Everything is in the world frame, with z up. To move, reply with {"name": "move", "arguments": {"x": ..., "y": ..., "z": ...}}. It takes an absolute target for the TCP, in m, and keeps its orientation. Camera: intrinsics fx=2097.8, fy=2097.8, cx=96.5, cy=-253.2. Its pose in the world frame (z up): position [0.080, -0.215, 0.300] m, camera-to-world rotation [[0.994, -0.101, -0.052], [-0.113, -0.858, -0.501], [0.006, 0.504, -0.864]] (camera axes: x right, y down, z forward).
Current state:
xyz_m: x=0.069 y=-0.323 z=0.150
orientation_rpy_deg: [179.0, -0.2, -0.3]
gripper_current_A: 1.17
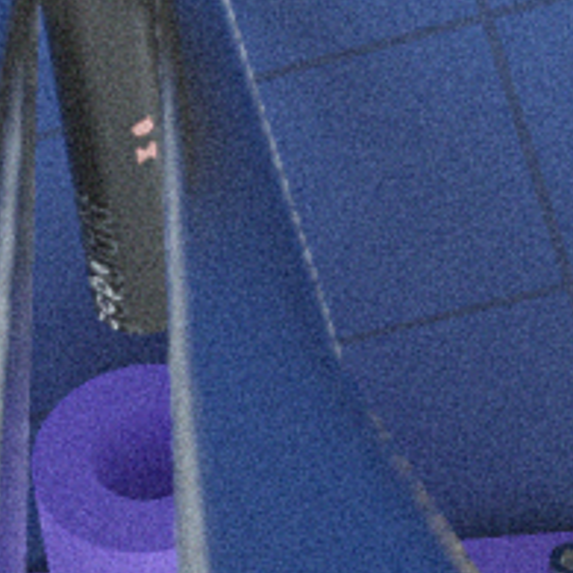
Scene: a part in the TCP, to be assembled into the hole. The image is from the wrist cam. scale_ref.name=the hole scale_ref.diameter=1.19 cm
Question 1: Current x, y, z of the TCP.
x=0.069 y=-0.323 z=0.150
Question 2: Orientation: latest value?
[179.0, -0.2, -0.3]
